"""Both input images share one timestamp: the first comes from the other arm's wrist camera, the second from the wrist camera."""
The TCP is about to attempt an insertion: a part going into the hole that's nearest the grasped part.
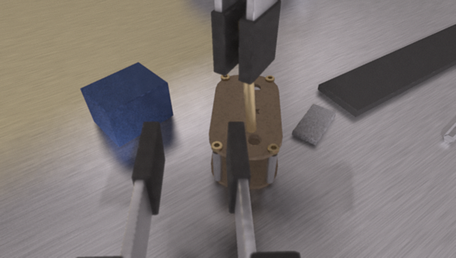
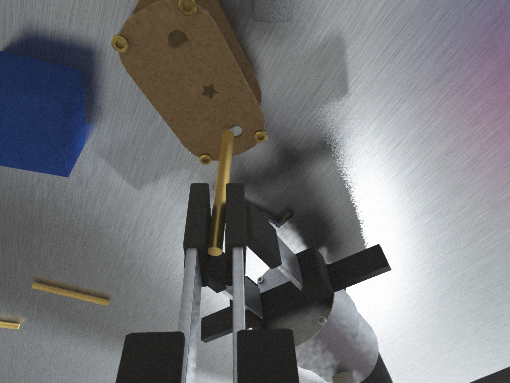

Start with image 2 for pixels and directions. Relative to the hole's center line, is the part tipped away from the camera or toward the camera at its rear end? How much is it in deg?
Away, 3.6 degrees
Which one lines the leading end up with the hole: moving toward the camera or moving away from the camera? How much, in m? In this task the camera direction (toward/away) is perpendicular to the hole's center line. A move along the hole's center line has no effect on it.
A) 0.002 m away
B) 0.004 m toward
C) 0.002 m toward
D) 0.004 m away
A
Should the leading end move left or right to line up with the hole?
Right
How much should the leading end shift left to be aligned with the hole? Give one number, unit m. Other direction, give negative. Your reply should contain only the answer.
-0.003
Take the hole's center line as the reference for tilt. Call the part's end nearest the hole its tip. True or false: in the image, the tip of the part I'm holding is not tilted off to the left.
True
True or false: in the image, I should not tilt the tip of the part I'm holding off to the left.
False
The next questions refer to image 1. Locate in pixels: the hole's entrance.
[254, 139]
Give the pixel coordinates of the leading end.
[251, 129]
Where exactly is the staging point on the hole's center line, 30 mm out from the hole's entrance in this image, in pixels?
[257, 95]
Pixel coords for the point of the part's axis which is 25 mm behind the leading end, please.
[249, 92]
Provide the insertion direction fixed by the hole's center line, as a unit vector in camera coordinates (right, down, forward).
[0.01, 0.71, 0.70]
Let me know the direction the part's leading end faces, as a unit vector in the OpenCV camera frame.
[0.10, 0.70, 0.71]
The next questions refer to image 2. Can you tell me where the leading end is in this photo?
[228, 134]
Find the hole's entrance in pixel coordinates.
[234, 132]
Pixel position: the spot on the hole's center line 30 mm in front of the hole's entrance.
[235, 175]
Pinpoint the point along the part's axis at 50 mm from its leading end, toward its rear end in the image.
[217, 224]
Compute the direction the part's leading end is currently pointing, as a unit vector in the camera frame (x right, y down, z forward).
[0.02, -0.73, 0.68]
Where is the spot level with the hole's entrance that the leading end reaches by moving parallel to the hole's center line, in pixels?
[228, 128]
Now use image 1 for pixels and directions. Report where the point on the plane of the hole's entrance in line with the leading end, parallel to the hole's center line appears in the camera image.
[251, 135]
